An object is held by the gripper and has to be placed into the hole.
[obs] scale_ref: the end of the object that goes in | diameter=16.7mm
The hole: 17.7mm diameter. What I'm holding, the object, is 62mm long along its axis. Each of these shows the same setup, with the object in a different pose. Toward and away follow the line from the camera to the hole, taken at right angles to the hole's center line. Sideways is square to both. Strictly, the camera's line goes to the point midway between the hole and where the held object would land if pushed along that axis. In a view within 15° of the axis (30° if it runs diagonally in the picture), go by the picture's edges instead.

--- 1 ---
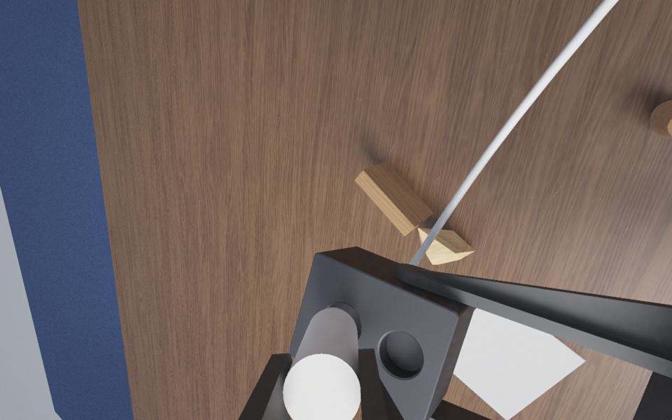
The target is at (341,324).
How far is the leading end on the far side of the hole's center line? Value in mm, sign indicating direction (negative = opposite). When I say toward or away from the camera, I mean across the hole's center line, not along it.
+0.2
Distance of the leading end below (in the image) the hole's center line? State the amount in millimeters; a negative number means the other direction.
-0.3

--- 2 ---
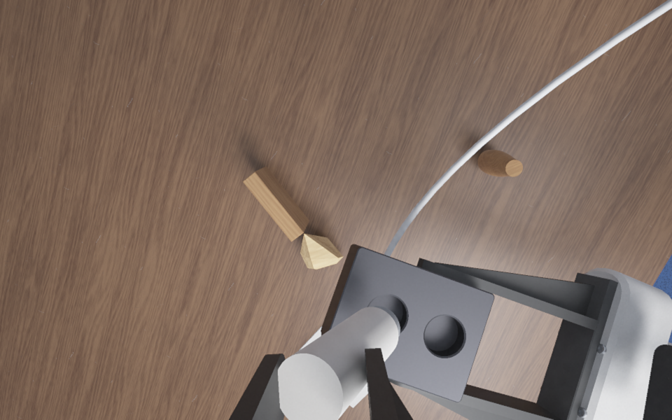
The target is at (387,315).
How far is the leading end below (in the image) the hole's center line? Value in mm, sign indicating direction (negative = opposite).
+1.0
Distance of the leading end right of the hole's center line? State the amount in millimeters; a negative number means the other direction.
-5.6

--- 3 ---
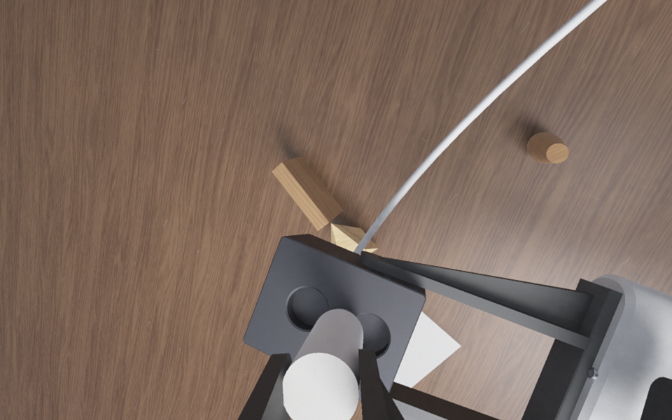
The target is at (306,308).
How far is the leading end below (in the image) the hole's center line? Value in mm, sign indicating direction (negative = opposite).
+7.1
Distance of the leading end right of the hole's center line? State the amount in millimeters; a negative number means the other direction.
+14.3
